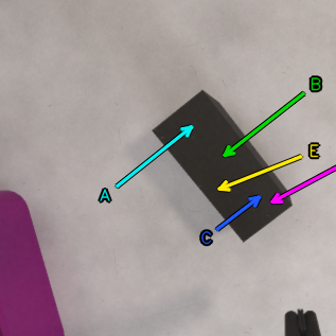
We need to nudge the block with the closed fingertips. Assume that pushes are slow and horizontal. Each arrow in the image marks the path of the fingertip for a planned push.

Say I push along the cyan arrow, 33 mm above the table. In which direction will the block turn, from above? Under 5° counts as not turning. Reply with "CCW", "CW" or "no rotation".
CW

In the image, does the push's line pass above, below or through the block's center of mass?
Above it

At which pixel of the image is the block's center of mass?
(230, 165)

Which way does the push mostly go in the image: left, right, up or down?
right

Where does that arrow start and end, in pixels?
From (117, 186) to (191, 127)
